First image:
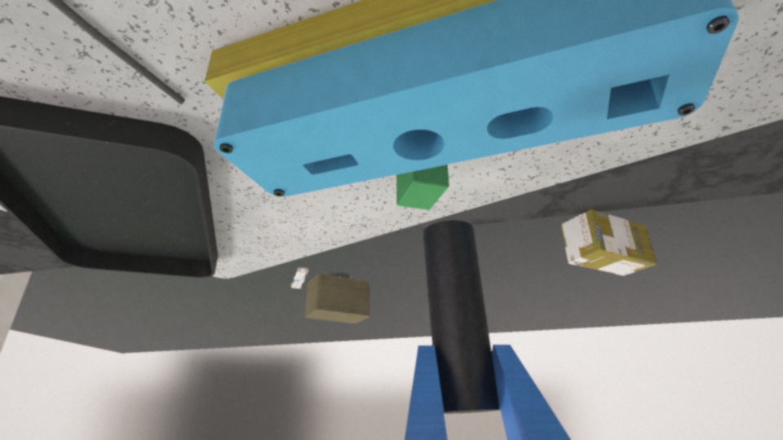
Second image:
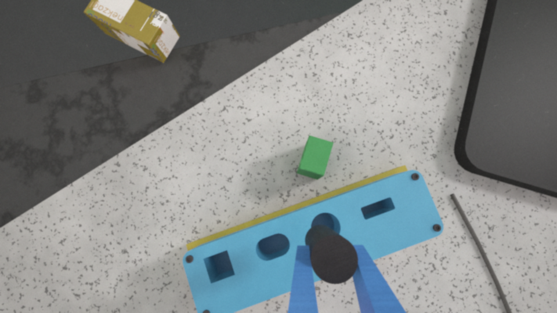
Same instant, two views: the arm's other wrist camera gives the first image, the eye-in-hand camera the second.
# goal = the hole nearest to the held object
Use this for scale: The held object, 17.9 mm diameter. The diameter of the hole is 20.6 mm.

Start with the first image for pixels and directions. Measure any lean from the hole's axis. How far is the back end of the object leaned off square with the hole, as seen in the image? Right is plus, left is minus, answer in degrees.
2°
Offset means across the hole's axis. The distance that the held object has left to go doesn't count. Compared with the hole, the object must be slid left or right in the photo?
Left
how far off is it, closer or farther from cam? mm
closer, 3 mm
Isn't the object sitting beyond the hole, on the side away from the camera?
No
